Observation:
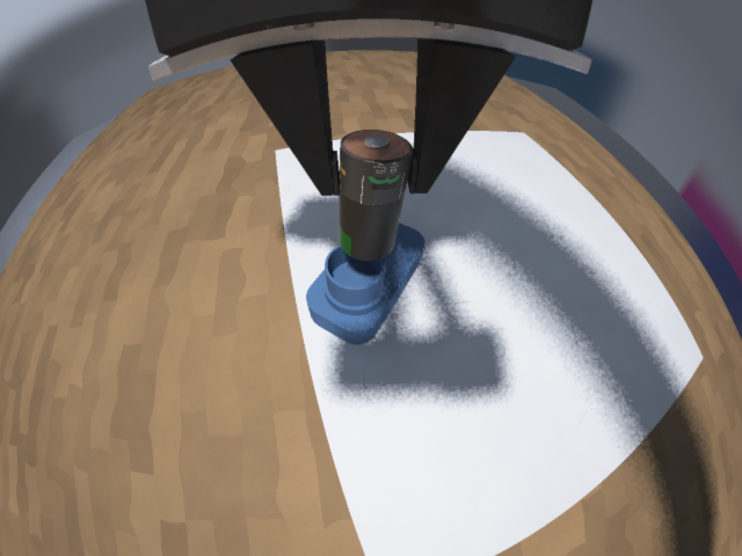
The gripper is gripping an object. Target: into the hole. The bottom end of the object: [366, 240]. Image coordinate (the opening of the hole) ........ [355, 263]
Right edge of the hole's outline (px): [382, 263]
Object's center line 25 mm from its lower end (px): [371, 197]
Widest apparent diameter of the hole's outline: 55 px
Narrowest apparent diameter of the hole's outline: 43 px
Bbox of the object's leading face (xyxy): [339, 221, 394, 261]
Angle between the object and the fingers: 6°
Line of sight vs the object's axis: 44°
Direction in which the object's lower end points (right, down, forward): [-0.08, 0.59, 0.80]
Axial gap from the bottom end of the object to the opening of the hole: 10.3 mm
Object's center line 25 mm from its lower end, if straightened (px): [368, 198]
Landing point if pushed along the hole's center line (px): [366, 254]
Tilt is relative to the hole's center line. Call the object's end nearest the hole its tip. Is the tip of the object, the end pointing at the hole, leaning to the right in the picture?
No
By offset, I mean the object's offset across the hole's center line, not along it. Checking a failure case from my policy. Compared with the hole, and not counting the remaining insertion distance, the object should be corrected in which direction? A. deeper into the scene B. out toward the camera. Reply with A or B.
B
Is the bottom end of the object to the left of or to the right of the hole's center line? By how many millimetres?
Right, 5.5 mm
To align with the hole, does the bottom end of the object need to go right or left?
Left
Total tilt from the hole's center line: 3°
